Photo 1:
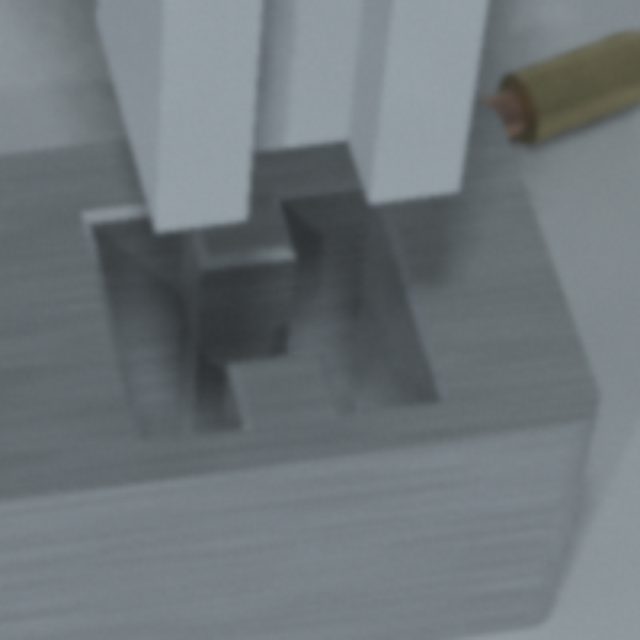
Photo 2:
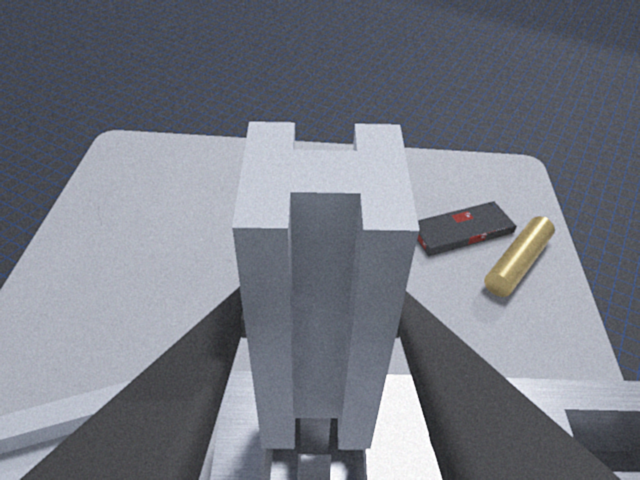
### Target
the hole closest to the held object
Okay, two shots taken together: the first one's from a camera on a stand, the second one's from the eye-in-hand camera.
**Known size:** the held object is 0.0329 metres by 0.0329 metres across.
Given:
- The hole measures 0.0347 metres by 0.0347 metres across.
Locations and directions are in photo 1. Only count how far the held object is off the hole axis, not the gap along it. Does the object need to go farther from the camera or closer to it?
Closer to the camera, by 1.8 mm.
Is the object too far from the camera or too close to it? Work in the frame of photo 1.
Too far from the camera, by 1.8 mm.
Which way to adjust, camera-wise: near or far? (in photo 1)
Near.
